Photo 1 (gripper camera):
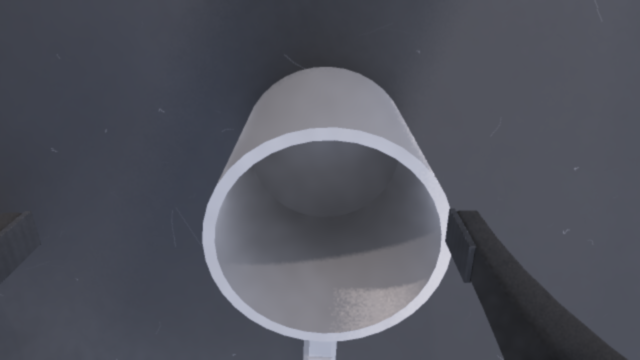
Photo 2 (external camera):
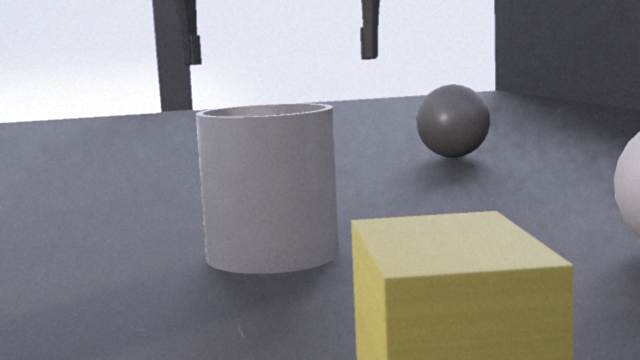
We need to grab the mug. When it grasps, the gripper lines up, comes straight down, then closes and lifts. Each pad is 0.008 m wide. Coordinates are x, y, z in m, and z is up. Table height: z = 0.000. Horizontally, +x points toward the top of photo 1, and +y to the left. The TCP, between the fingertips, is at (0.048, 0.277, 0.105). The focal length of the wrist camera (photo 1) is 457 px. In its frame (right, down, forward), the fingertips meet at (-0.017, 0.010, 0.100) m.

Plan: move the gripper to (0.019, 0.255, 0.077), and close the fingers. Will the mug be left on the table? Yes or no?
No

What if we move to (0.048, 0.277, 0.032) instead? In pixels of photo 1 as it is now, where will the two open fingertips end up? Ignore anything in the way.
(149, 123) and (395, 122)
